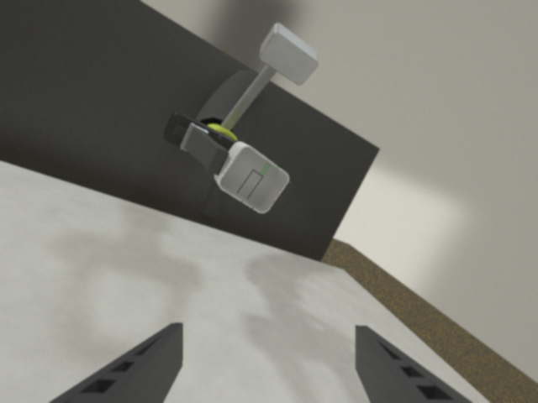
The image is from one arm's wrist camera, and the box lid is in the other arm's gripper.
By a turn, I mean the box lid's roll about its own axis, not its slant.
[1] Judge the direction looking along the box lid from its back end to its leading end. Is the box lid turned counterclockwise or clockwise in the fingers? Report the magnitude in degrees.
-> Counterclockwise, 9°
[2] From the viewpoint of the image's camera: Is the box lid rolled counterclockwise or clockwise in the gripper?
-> Clockwise
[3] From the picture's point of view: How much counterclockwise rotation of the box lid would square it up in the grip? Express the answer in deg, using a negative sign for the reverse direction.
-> 9
